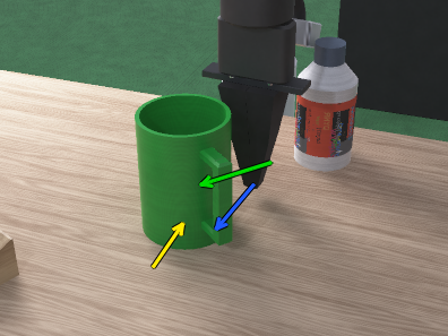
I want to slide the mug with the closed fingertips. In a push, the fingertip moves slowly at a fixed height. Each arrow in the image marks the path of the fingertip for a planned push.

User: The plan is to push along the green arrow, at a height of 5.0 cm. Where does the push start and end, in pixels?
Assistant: From (270, 162) to (201, 184)

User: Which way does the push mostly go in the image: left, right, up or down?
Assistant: left

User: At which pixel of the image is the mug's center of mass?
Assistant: (188, 181)

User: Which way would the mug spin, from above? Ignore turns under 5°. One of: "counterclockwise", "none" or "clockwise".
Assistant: clockwise
